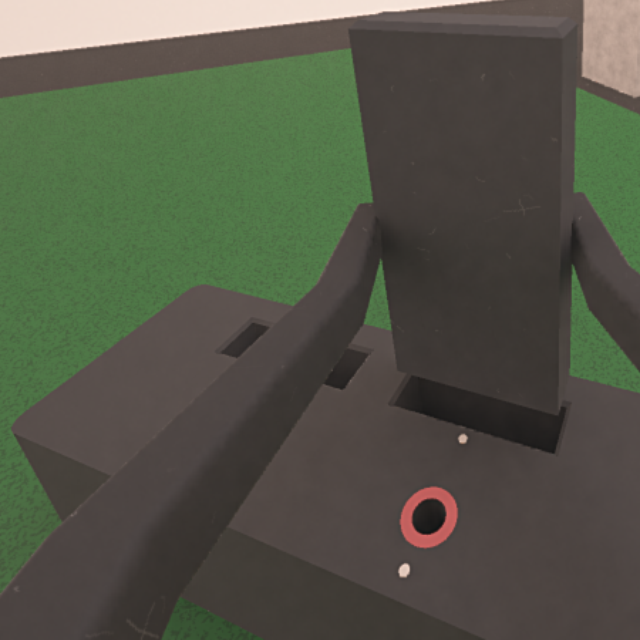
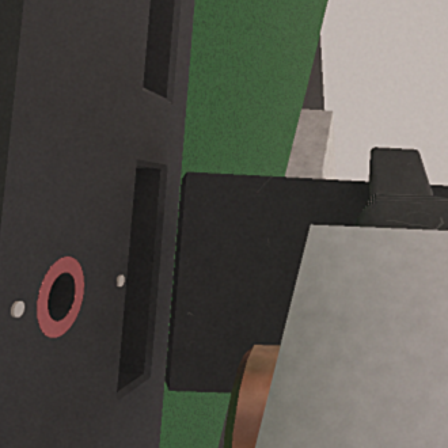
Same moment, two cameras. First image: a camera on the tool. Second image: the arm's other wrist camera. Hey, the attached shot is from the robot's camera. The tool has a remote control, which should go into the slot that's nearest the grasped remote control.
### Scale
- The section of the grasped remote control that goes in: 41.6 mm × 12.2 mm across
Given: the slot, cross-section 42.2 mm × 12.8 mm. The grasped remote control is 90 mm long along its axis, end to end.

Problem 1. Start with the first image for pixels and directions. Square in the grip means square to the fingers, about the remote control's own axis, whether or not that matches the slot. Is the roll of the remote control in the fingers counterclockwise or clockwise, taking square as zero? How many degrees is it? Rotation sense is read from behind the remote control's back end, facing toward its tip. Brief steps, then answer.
Across its tip, its midline runs from [414, 358] to [558, 396]
Square in the fingers, that would run from [405, 383] to [559, 370]
So it's rolled about 23° clockwise
Final answer: Clockwise, 23°

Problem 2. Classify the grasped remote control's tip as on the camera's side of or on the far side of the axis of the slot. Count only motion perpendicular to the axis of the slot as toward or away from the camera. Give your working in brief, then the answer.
The first image: tip at [483, 376], slot at [479, 403]
The second image: tip at [182, 275], slot at [144, 273]
Let g be the gap along the axis, d the offset away from the first image's camera, and s the offset to the right in the first image
s ≈ 1.4 mm
In the first image it looks 5.8 mm out along the axis: 0.64 g + 0.77 d - 0.01 s = 5.8
In the second image it looks 6.9 mm out along the axis: 0.92 g + 0.32 d + 0.2 s = 6.9
Solving: g = 6.4 mm, d = 2.2 mm
Final answer: Far side

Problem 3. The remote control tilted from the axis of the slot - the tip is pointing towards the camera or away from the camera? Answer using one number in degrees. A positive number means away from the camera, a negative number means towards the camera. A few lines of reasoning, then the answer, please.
Tip at [483, 376]
50 mm back along its center line: [472, 204]
If it were straight, that would be at [471, 204]
The difference has a component of 0.1 px towards the camera
At about 2.38 px/mm, that's 0.1 / 2.38 = 0.0 mm
Its back end leans asin(0.0 / 50) = 0° that way
Final answer: 0
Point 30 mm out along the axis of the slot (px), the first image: [472, 309]
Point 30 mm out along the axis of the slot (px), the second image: [297, 280]
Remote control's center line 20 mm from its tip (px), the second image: [281, 279]
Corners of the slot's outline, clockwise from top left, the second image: [138, 164], [165, 169], [149, 373], [119, 394]
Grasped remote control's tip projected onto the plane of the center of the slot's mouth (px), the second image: [149, 274]
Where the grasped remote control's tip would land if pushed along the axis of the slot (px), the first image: [484, 395]
